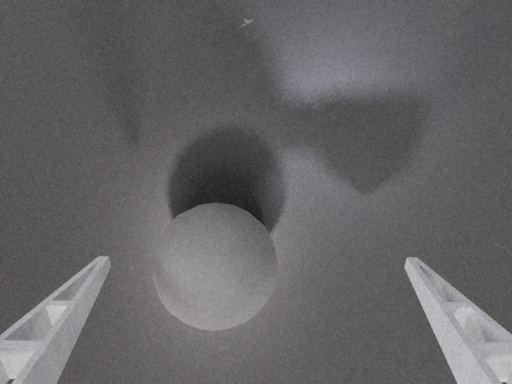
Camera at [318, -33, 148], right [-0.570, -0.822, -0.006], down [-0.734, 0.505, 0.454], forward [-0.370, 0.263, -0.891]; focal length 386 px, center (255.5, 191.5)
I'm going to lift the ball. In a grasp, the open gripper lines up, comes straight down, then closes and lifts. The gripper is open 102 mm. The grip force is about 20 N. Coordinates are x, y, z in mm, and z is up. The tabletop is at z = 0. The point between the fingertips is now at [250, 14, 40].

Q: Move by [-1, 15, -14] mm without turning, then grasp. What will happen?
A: It's held firmly, and lifts cleanly.

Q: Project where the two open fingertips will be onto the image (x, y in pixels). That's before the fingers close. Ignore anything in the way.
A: [96, 258] and [359, 259]

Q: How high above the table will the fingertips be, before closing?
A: 27 mm
